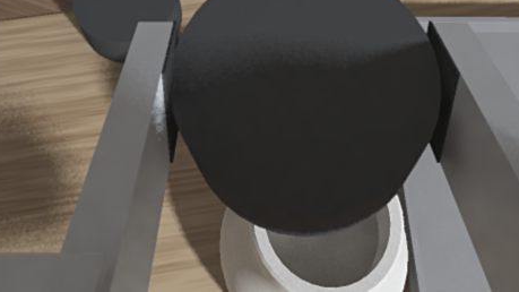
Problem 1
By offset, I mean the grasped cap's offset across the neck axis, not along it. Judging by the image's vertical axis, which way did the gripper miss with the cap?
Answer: Up
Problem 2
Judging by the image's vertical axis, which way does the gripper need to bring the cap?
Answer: Down
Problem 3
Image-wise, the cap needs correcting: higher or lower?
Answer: Lower
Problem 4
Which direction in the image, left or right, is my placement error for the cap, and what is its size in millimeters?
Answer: Left, 12.5 mm
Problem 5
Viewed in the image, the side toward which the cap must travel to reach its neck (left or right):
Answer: Right
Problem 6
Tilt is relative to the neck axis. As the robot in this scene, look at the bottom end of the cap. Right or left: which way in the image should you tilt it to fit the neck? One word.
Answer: left
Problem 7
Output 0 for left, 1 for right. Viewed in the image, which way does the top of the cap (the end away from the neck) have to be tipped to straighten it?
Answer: 1
